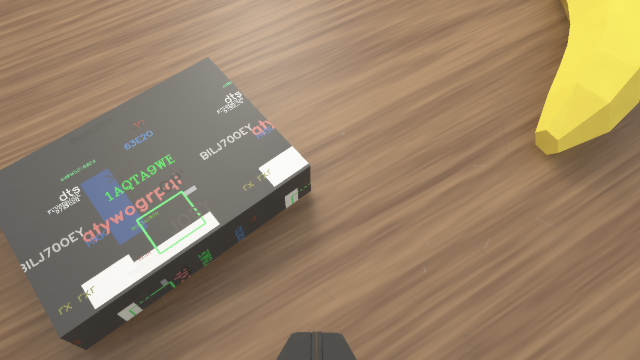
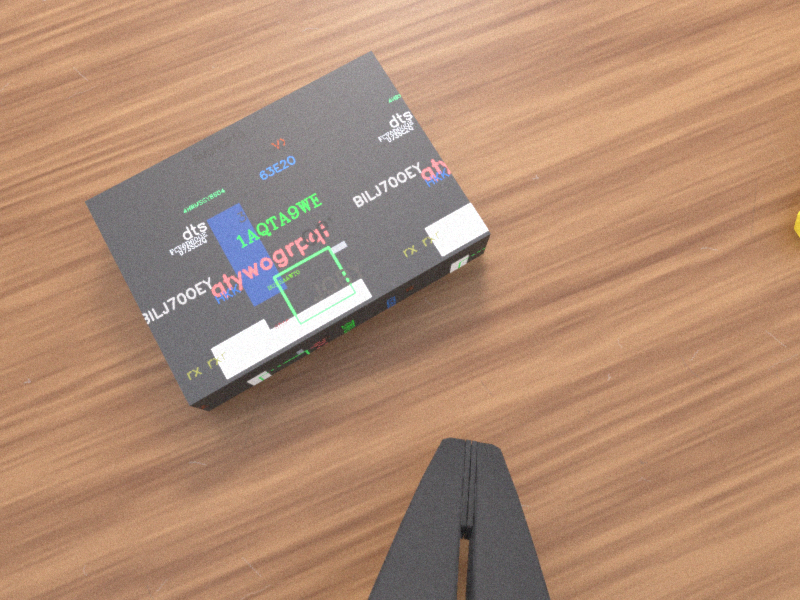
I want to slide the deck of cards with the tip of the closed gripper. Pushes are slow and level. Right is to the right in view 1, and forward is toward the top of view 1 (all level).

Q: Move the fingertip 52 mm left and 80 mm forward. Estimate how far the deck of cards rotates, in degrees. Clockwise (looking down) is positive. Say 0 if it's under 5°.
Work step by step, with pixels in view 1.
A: The push goes from [316, 337] to [182, 125].
In view 1, it goes mostly up.
The center of mass is at [153, 187]. Projected to the push's height, it's at [150, 181].
The push's line passes right of the center of mass.
Pushing up, right of the center of mass, turns it counterclockwise.
Answer: -39

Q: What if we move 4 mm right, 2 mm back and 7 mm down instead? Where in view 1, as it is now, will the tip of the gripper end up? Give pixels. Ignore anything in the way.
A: [329, 349]

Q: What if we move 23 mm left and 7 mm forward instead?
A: [243, 315]

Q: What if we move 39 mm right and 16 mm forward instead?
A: [438, 286]

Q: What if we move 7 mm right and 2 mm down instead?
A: [339, 339]

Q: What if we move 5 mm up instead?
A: [316, 334]

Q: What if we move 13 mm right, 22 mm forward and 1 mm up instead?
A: [357, 267]

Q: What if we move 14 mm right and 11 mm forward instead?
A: [359, 301]
